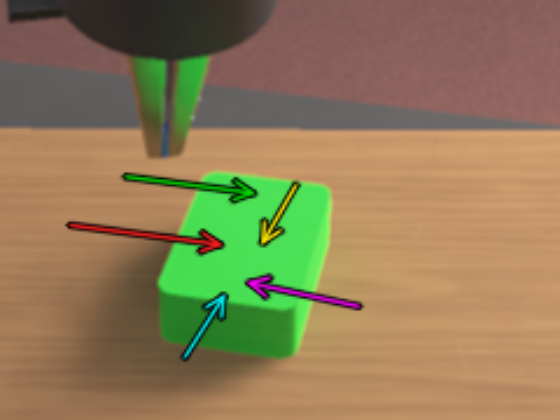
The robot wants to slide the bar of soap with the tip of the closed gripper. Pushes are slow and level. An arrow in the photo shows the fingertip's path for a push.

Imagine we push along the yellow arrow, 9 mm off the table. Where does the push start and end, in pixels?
From (296, 184) to (263, 242)

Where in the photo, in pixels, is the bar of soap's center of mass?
(247, 260)

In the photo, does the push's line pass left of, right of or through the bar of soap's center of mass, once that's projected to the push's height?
Through it

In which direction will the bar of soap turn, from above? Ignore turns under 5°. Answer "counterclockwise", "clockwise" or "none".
none
